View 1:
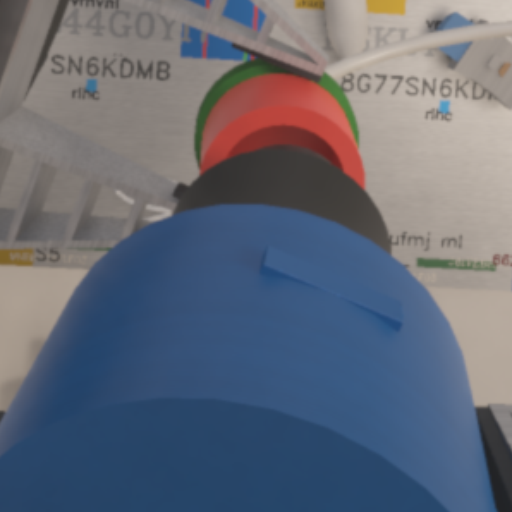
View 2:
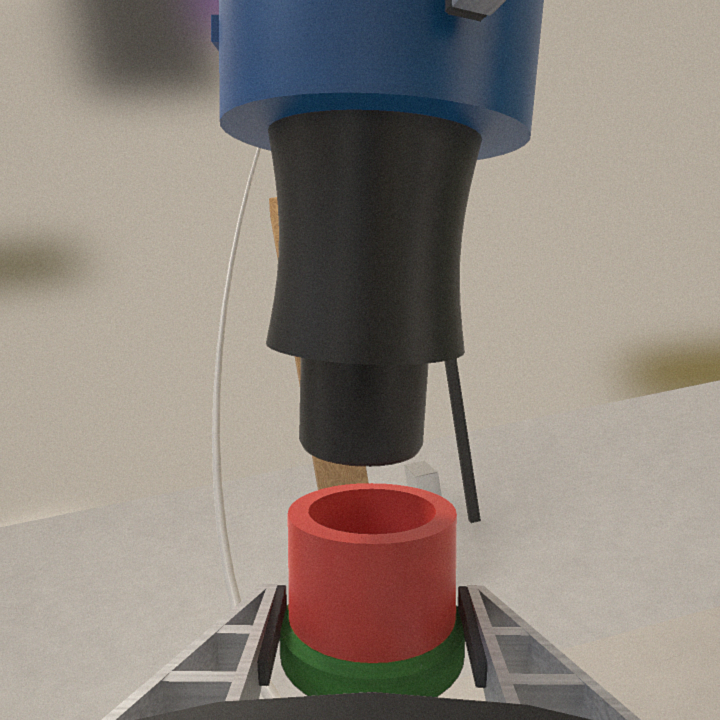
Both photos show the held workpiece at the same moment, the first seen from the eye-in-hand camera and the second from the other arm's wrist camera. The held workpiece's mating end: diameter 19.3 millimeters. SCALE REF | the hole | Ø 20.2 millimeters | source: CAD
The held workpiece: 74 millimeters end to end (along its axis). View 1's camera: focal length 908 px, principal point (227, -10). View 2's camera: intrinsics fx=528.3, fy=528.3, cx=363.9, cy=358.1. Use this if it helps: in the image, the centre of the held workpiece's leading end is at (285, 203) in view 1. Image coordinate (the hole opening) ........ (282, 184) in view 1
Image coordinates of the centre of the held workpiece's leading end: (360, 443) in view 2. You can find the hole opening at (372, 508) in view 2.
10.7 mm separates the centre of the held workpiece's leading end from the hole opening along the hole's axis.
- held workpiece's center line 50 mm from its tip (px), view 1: (249, 434)
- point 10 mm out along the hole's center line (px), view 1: (285, 212)
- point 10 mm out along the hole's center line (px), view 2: (371, 446)
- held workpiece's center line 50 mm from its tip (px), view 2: (376, 100)
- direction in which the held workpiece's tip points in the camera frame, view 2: [-0.04, 0.98, 0.19]
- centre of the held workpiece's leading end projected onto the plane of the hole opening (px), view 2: (361, 510)
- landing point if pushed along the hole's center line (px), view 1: (281, 173)

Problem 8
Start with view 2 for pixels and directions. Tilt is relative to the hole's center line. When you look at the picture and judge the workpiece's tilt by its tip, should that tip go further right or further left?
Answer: The tip should go further right.

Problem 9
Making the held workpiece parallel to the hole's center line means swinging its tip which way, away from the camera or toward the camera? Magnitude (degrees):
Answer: toward, 7 degrees

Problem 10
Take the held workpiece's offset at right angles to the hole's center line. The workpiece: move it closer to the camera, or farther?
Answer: Farther
